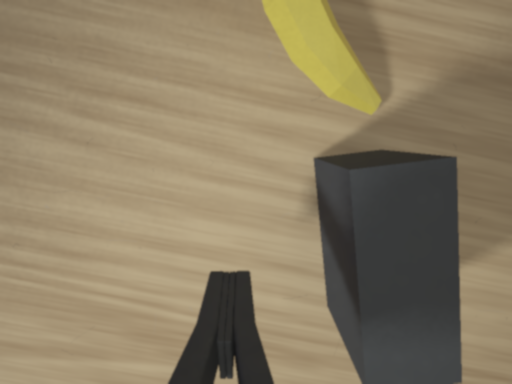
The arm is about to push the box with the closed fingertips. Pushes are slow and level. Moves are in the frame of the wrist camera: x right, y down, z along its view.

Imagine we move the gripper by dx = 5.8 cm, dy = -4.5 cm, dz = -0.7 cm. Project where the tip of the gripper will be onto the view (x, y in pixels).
(364, 186)

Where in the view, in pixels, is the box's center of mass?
(375, 251)

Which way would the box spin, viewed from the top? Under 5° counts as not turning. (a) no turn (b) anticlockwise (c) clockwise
c

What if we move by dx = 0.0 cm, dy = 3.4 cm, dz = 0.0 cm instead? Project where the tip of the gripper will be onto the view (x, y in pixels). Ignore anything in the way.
(230, 364)

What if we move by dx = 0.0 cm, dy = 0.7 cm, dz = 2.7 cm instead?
(234, 286)
